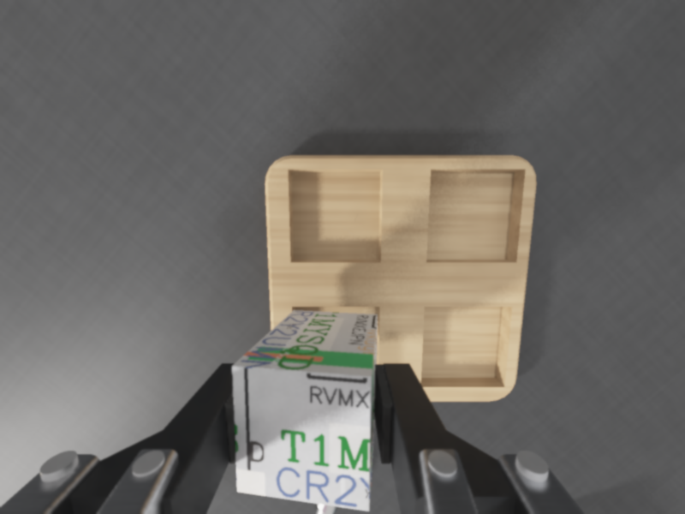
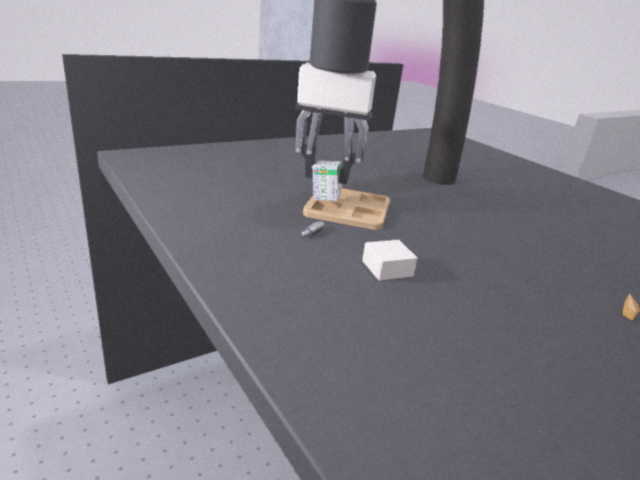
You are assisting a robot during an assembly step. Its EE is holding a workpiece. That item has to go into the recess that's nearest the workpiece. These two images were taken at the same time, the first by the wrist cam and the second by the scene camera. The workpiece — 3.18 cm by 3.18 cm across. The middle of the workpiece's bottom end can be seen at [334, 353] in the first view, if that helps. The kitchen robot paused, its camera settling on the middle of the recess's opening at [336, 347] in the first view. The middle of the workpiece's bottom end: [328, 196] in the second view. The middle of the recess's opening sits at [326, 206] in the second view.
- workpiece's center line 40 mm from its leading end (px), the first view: [305, 423]
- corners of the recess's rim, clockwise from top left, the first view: [291, 306], [379, 306], [378, 387], [294, 387]
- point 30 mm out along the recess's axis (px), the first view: [333, 391]
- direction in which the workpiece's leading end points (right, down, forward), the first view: [0.15, -0.10, 0.98]
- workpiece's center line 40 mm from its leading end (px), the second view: [327, 167]
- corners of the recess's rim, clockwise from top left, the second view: [316, 199], [342, 203], [337, 213], [310, 208]
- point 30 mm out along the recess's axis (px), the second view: [329, 185]
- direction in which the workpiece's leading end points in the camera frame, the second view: [0.03, 0.93, 0.38]
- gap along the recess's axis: 13 mm
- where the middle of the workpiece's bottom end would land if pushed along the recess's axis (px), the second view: [327, 205]
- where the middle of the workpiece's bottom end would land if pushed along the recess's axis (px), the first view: [335, 338]
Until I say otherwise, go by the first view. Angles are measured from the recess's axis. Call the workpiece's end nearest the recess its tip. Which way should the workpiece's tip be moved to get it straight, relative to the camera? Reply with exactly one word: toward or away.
toward
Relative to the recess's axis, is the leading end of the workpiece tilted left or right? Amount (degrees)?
right, 8.7 deg
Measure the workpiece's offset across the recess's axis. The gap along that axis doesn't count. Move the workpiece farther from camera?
Yes
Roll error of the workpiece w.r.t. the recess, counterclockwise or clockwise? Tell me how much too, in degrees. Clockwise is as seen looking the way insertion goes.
0.0 deg
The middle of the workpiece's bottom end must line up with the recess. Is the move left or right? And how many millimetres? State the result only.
0 mm
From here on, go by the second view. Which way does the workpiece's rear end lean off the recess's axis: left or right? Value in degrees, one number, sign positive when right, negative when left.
-7.9
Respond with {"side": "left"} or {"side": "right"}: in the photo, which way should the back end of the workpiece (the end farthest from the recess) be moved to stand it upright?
{"side": "right"}
